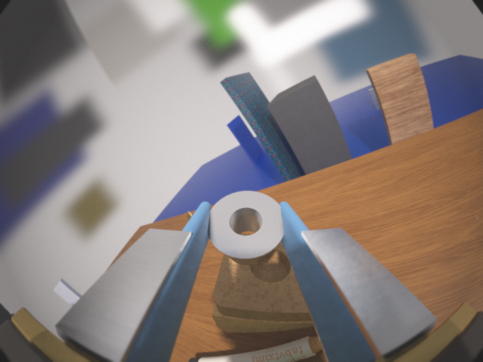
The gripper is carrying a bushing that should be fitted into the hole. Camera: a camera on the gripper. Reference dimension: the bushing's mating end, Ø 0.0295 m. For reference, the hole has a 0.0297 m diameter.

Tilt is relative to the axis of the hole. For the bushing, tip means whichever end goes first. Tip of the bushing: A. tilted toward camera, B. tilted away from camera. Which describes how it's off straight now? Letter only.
B
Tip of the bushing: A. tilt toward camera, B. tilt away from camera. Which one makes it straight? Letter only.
A
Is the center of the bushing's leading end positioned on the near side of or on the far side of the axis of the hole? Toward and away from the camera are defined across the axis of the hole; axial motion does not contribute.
near side
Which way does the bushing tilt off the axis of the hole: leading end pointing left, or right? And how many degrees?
right, 2 deg
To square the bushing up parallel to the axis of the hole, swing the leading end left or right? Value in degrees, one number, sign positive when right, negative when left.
-2
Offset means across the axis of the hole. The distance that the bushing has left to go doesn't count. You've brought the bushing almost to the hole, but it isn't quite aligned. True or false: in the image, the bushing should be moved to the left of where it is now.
False
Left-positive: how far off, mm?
17 mm
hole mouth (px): (270, 264)
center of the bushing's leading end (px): (248, 242)
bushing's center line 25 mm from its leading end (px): (245, 221)
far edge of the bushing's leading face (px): (251, 222)
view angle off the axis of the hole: 34 deg
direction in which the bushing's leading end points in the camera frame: [0.08, 0.70, 0.71]
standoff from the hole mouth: 26 mm
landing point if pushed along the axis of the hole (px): (247, 265)
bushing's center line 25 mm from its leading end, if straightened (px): (249, 212)
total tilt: 15 deg
